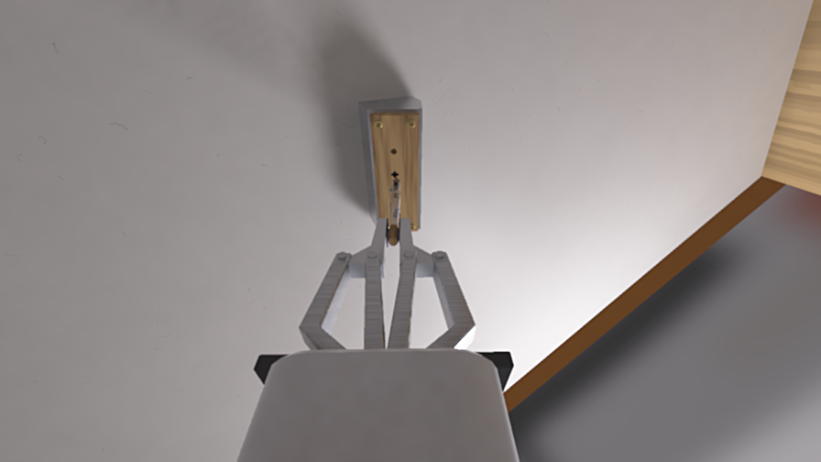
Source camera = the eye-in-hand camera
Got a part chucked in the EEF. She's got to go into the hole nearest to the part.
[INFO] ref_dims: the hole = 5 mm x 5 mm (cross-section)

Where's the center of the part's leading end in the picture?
[396, 180]

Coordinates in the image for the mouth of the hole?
[394, 174]

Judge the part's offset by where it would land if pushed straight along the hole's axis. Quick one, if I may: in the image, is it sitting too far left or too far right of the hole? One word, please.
right

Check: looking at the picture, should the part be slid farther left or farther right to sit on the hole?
Farther left

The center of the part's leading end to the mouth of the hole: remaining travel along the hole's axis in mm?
7.7 mm

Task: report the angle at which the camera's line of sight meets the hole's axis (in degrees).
26

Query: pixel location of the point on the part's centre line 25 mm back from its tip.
[395, 198]

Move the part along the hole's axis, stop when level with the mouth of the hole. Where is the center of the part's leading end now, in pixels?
[396, 176]

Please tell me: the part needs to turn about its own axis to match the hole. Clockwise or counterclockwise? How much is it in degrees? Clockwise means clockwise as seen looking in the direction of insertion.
Hard to tell from this view: somewhere between 15° clockwise and 26° counterclockwise. A closer look or another angle would help.

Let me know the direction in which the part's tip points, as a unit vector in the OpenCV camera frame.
[-0.01, -0.62, 0.78]

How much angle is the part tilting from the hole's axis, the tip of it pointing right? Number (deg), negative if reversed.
0

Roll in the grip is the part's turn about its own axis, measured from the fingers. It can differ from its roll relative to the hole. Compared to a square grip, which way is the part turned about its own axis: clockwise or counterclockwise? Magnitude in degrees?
Unclear from this view: probably between 34° clockwise and 7° counterclockwise. I'd look again from closer, or from another side.

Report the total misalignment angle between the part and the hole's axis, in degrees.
2
